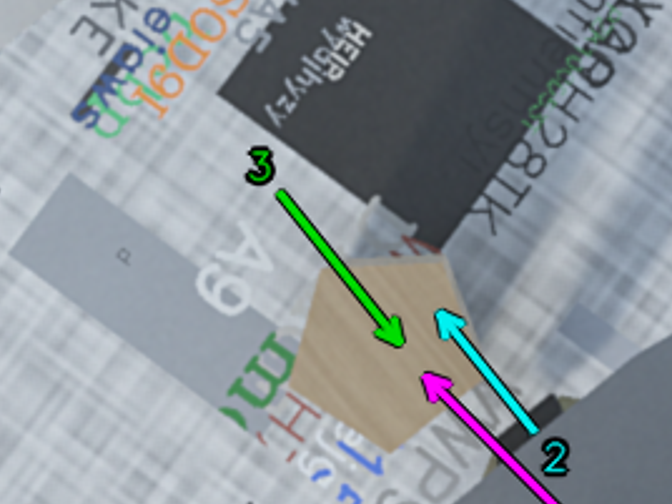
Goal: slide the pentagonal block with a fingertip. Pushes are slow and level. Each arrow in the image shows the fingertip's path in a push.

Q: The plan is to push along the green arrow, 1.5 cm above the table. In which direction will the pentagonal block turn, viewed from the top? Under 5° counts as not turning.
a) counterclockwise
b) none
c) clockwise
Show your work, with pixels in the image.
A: The push goes from (280, 193) to (399, 342).
In the image, it goes mostly down.
The center of mass is at (392, 336).
The push's line passes through the center of mass.
Pushing down, through the center of mass, slides it with almost no turn.
Answer: b
